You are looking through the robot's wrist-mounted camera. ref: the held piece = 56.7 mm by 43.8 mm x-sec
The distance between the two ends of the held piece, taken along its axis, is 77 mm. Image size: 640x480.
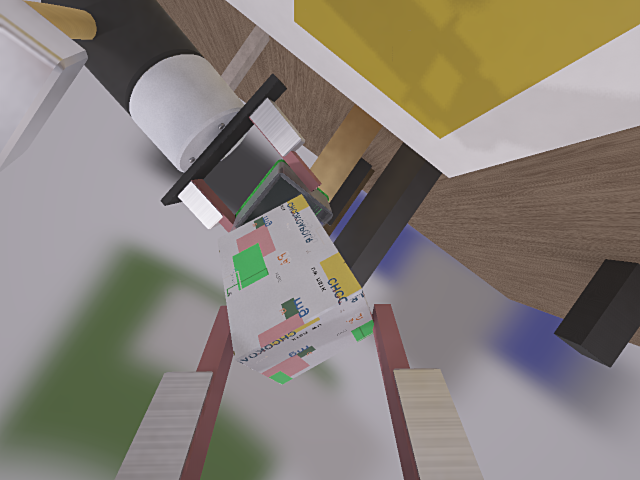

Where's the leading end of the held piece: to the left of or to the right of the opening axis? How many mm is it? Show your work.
Leading end at [275, 238], opening at [281, 225]
Gap along the axis ≈ 24.3 mm
Pushed straight in, it lands at [276, 222]
Its miss has a component of 4.8 px to the left
Scale that way ≈ 1.36 px/mm
Offset = 4.8 / 1.36 = 3.5 mm
Final answer: Left, 3.5 mm

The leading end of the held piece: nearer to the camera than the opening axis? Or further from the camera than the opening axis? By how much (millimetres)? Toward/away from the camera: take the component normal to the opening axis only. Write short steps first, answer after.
Leading end at [275, 238], opening at [281, 225]
Gap along the axis ≈ 24.3 mm
Pushed straight in, it lands at [276, 222]
Its miss has a component of 2.7 px nearer to the camera
Scale that way ≈ 1.2 px/mm
Offset = 2.7 / 1.2 = 2.3 mm
Final answer: Nearer, 2.3 mm

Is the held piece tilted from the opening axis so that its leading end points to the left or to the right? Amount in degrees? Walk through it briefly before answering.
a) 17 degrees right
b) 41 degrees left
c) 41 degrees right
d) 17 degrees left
Leading end at [275, 238]
50 mm back along its center line: [298, 297]
If it were straight, that would be at [270, 289]
The difference has a component of 28.9 px to the right
At about 1.98 px/mm, that's 28.9 / 1.98 = 14.6 mm
Its tail end leans asin(14.6 / 50) = 17° that way, so its leading end points to the left
Final answer: d

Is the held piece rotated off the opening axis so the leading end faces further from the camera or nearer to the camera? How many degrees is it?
Nearer, 9 degrees

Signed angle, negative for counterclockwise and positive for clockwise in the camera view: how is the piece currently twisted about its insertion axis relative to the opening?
27°

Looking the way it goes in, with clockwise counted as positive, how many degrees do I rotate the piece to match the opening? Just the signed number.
-27

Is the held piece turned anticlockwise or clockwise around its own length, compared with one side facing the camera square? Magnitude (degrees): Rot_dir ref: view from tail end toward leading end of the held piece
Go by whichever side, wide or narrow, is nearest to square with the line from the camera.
Anticlockwise, 9 degrees

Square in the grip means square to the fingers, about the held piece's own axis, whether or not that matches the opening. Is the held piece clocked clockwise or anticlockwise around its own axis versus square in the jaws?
Anticlockwise

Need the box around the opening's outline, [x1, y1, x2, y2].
[233, 177, 328, 264]

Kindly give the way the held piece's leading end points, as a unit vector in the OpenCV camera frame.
[-0.37, -0.62, 0.69]
